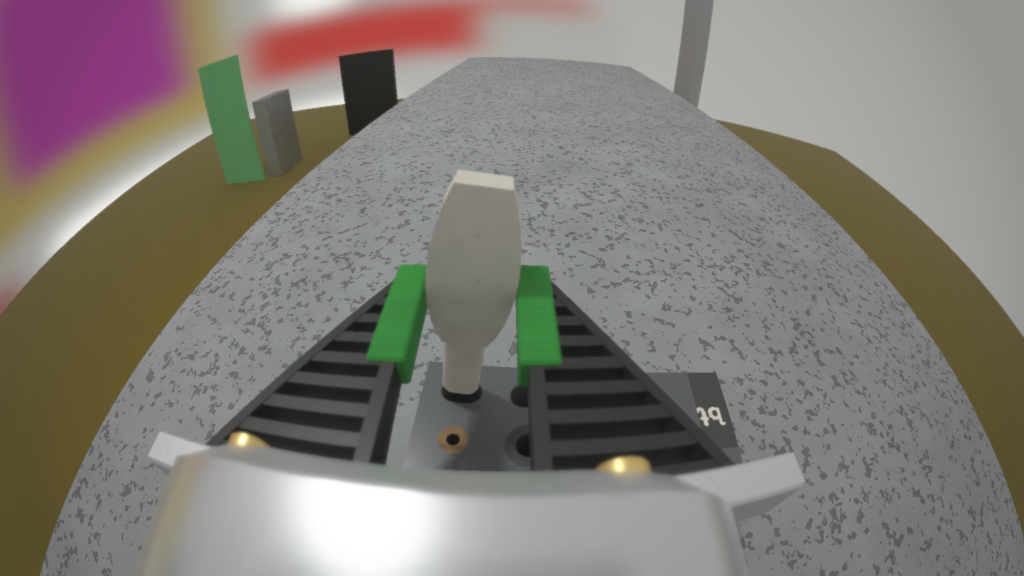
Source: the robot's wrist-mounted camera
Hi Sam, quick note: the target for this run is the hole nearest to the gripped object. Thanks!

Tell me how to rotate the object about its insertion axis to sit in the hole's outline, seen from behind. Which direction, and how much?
Clockwise, 4 degrees
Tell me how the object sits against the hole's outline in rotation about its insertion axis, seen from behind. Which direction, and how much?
Counterclockwise, 4 degrees
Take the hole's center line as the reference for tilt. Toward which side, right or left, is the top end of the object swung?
right
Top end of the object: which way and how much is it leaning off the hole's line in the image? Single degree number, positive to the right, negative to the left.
9°
